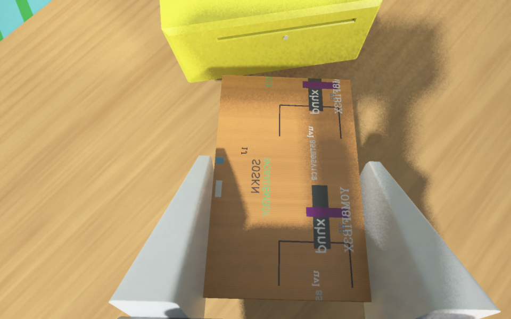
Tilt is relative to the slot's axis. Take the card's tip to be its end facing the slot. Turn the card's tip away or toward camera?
toward

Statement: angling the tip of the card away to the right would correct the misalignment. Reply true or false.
false

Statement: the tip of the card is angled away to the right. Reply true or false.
true

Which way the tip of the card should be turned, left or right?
It should be turned to the left.

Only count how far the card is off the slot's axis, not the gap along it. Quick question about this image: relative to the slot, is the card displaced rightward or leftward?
It's displaced leftward.

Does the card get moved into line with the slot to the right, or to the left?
right

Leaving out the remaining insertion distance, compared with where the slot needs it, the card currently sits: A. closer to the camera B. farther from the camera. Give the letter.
B

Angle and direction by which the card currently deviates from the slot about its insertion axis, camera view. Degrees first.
4° clockwise
